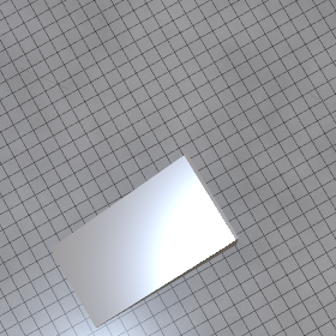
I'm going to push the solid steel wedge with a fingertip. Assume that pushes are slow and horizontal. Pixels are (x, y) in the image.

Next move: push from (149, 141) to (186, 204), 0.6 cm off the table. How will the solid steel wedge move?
It slides, and turns clockwise by about 30° (seen from above).
